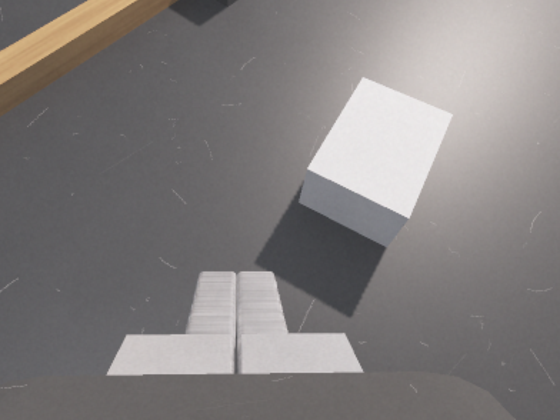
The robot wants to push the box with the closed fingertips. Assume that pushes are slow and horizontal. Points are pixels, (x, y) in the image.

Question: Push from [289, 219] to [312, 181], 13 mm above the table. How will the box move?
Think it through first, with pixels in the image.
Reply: In the image, it goes mostly up.
The center of mass is at [374, 159]. Projected to the push's height, it's at [372, 163].
The push's line passes left of the center of mass.
Pushing up, left of the center of mass, turns it clockwise.
Answer: It slides, and turns clockwise by about 10° (seen from above).
